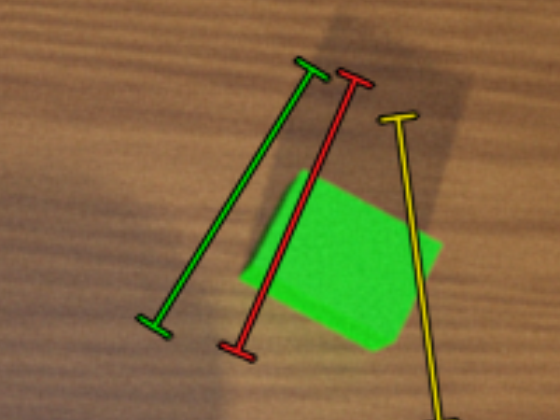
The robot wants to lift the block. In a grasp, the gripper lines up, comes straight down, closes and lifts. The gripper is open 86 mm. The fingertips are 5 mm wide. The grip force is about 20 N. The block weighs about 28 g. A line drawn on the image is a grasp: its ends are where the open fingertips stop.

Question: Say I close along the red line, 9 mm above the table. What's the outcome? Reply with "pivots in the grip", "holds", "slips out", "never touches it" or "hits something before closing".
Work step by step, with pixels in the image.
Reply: Open fingertips: (237, 351) and (355, 78)
Way in: clear.
The fingers overlap it by 15 mm from their tips.
Width at the pads: 30 mm
Once gripped, the pads press on it about 5° from head-on.
Weight: about 28 g
Center of mass: (338, 261), 15 mm horizontally from the middle of where it's gripped
The pads can hold that.
Answer: holds
